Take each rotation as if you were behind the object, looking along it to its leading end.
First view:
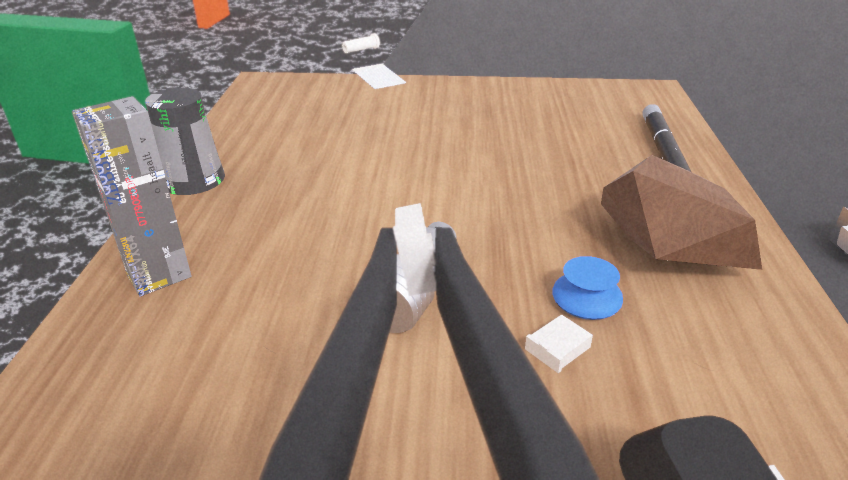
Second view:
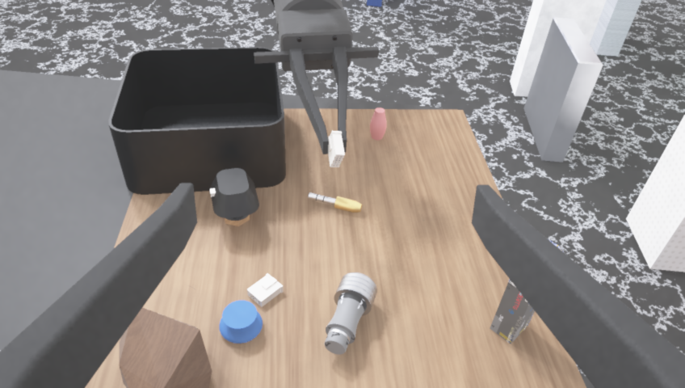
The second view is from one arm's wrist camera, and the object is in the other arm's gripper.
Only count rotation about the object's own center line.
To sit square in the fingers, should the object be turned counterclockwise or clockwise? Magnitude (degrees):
Clockwise, 12.0°
